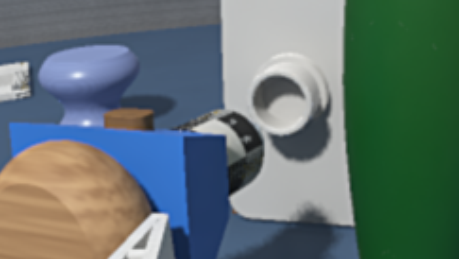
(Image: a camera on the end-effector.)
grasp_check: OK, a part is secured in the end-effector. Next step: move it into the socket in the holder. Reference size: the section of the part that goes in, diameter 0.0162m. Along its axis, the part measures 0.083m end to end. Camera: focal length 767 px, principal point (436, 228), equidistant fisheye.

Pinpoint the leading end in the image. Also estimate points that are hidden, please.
(244, 140)
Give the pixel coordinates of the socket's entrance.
(278, 103)
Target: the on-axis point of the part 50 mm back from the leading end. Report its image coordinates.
(138, 198)
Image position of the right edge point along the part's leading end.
(264, 141)
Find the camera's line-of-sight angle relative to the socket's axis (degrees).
22 deg
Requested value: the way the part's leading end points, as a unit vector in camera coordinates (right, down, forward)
[0.23, -0.33, 0.91]
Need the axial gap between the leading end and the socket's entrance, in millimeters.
31.6 mm
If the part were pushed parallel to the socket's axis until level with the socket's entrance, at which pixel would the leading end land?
(276, 108)
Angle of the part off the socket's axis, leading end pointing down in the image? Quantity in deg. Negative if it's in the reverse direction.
4
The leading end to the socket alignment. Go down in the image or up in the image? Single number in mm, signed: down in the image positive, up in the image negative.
-1.7
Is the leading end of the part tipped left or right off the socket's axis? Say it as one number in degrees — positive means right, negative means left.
9
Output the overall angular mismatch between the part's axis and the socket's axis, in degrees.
9 deg
